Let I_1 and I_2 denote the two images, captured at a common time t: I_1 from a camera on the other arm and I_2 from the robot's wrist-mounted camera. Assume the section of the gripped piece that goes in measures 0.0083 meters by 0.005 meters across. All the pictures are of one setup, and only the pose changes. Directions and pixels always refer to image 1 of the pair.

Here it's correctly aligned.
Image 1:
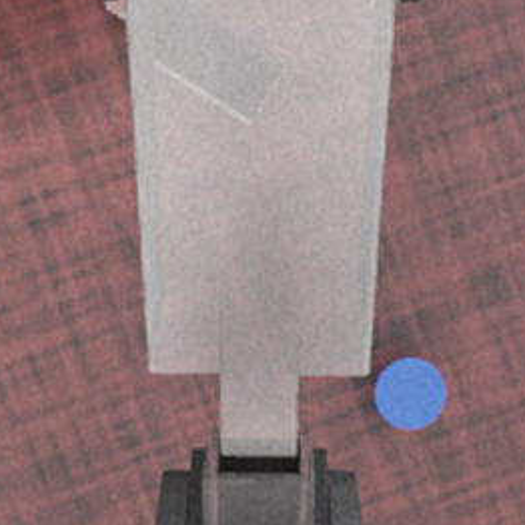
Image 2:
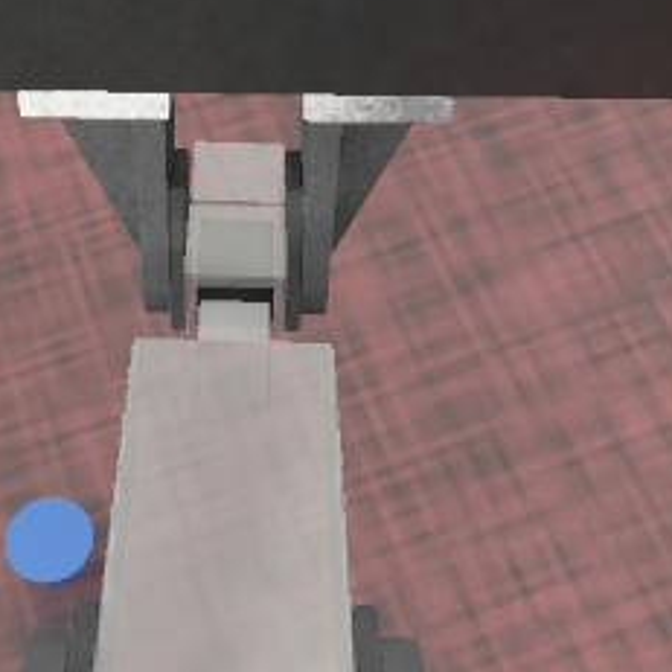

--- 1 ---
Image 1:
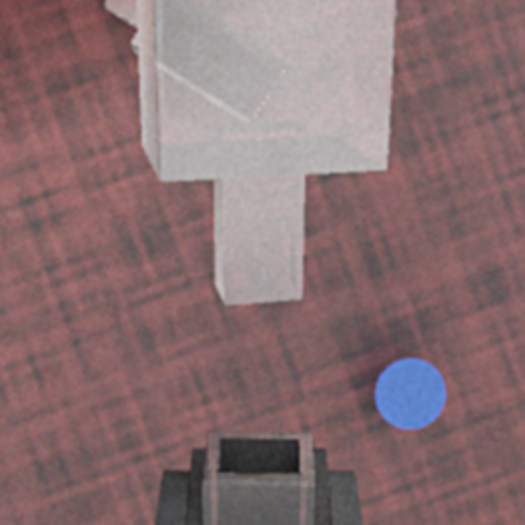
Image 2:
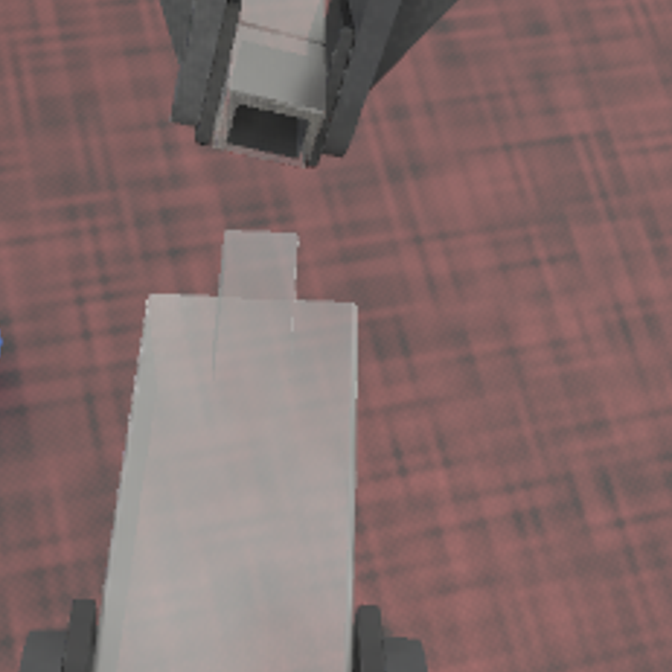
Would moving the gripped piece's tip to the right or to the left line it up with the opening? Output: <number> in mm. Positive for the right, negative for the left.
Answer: 0
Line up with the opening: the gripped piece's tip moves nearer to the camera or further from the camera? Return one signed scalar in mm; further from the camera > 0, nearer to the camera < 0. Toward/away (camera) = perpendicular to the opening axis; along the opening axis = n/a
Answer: -2
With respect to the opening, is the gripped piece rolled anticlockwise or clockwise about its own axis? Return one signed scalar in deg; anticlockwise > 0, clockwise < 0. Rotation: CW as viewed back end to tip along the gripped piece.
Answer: 14
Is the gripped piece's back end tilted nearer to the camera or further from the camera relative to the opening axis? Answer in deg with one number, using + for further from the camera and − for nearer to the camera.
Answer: 8

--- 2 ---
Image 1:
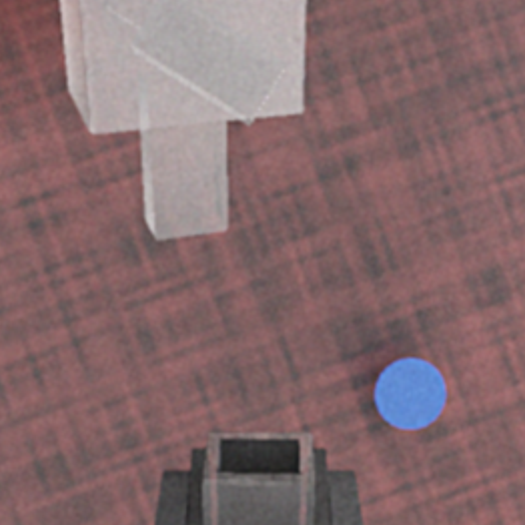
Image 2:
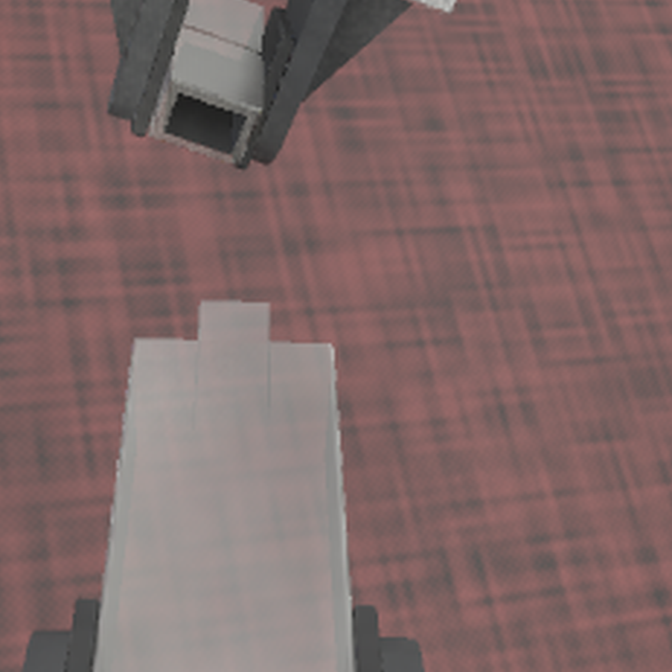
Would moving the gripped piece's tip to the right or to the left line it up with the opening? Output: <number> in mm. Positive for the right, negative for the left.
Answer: 8
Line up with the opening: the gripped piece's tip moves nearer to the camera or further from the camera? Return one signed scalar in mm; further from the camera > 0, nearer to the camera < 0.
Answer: -11
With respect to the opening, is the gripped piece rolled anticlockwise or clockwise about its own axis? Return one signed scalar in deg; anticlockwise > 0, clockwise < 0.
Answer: 19
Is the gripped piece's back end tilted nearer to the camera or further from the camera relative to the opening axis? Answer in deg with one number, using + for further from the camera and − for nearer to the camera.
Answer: 0

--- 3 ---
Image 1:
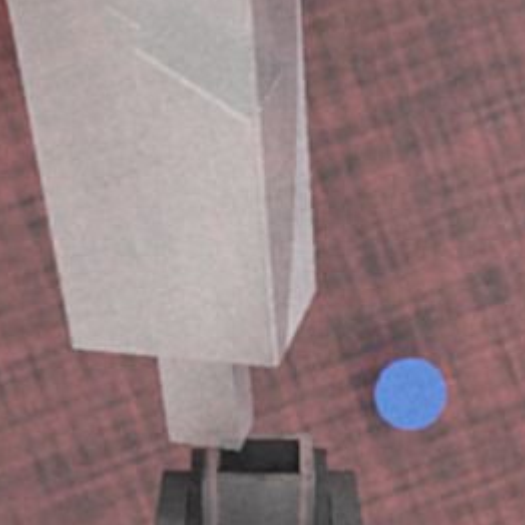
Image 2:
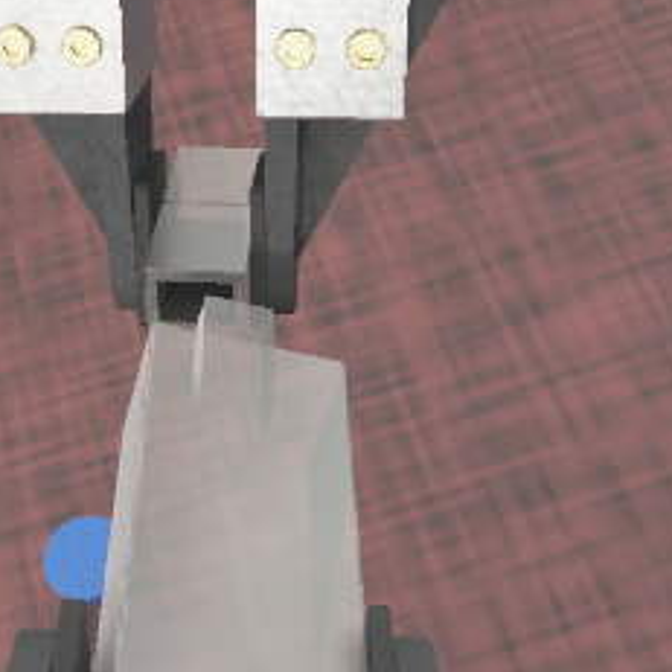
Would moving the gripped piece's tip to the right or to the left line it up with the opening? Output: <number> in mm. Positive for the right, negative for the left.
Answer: 5
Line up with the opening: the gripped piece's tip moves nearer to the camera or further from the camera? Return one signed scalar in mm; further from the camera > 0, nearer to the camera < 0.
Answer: 0
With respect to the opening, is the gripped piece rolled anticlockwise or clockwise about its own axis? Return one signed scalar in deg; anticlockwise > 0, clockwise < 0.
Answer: -15
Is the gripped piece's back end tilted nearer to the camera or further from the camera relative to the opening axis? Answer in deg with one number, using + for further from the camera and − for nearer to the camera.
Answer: 2

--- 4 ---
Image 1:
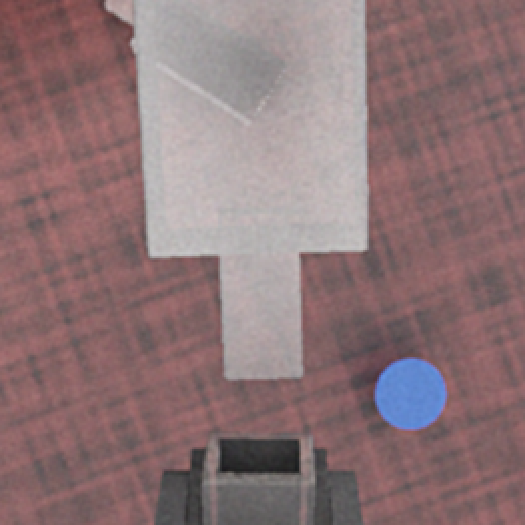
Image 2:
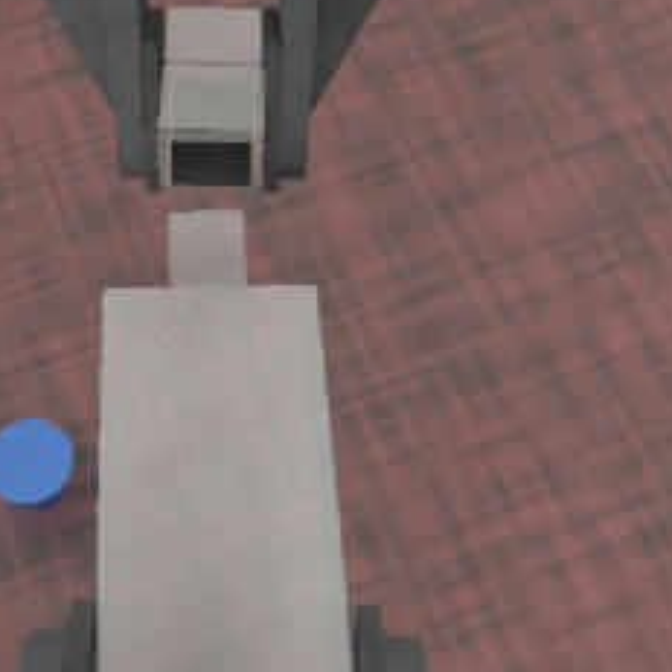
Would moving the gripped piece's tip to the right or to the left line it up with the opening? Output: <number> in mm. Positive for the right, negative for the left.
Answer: -1
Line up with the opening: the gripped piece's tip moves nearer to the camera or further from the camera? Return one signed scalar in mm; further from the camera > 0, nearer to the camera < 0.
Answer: -1
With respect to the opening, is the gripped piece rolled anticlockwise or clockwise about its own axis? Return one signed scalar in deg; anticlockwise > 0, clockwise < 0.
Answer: 0
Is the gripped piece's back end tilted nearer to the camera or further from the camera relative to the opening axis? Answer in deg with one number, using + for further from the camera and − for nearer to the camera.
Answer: 15

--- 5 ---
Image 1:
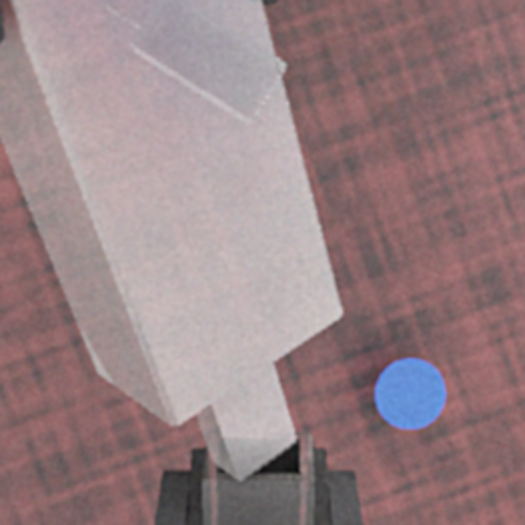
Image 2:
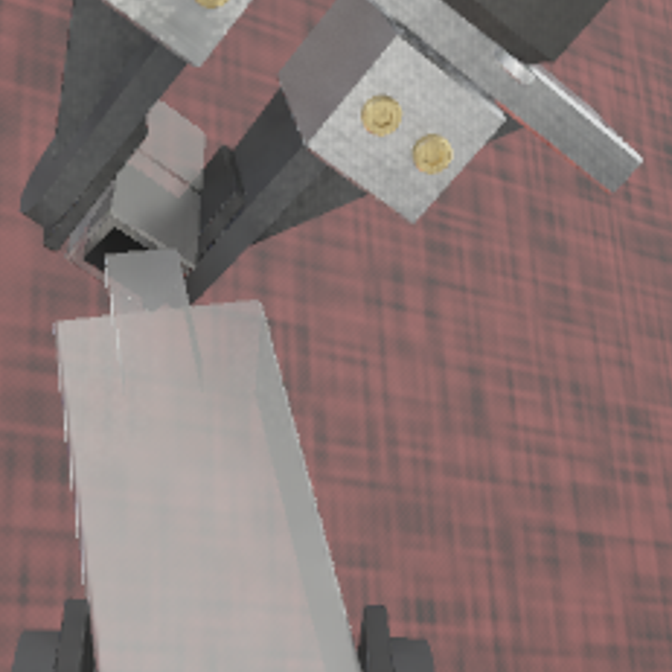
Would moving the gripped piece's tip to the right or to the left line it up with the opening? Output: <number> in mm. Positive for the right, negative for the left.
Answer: 0
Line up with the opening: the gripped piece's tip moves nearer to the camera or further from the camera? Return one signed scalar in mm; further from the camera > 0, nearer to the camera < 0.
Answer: 2
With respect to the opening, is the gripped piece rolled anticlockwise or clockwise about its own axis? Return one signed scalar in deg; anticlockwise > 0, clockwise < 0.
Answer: 38
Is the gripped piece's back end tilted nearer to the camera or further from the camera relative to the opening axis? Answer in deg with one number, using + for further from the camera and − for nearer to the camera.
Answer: 1
